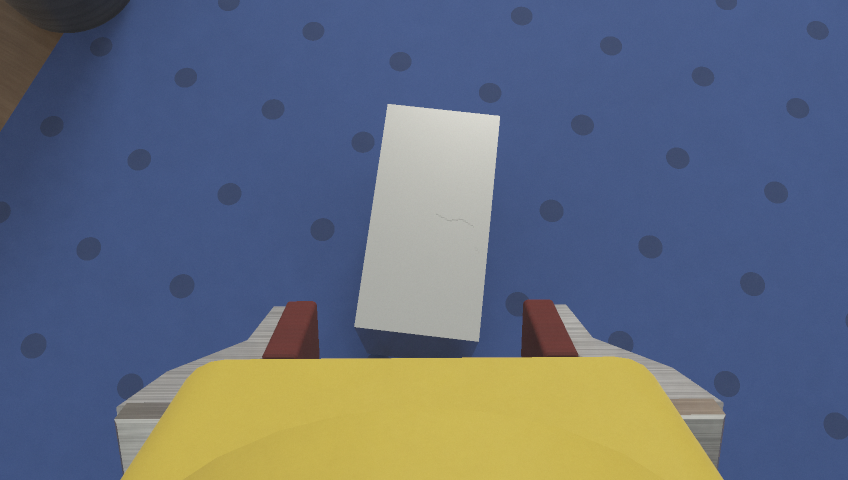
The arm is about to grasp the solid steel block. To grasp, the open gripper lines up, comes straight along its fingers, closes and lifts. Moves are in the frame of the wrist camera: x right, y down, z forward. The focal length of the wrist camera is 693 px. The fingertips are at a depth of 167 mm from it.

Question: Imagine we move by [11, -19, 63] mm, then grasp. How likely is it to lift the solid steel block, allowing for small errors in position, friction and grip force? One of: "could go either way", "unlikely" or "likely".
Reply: unlikely

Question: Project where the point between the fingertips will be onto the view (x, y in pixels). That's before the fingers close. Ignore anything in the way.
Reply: [454, 247]

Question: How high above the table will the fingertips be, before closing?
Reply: 32 mm
